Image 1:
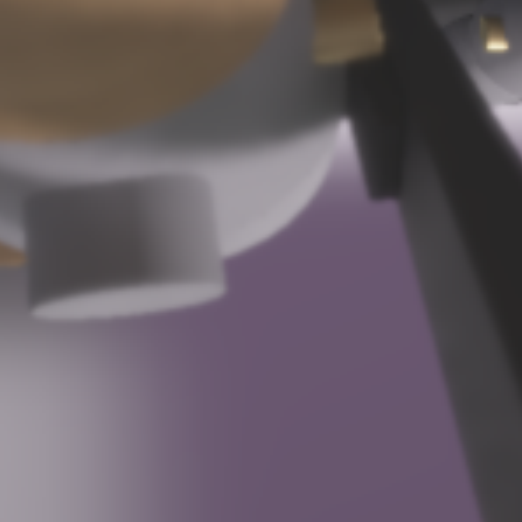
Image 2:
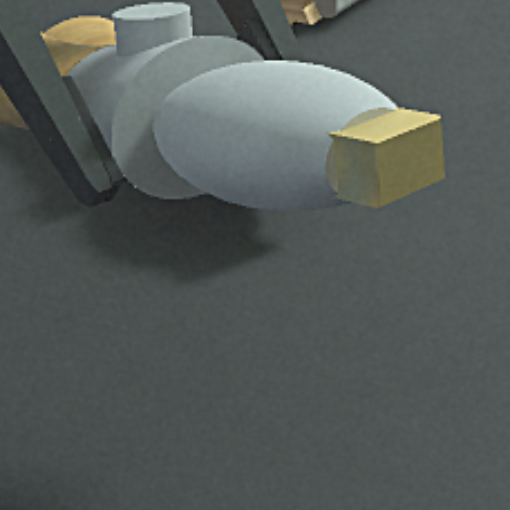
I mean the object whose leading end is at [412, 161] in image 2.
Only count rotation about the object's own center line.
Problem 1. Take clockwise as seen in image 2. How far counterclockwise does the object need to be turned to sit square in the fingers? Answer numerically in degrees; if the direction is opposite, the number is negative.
4
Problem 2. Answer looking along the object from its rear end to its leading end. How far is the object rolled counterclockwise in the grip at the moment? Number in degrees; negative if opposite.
4
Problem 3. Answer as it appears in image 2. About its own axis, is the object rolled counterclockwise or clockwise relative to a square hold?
clockwise
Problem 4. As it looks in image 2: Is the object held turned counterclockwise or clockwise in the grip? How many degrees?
4 degrees clockwise
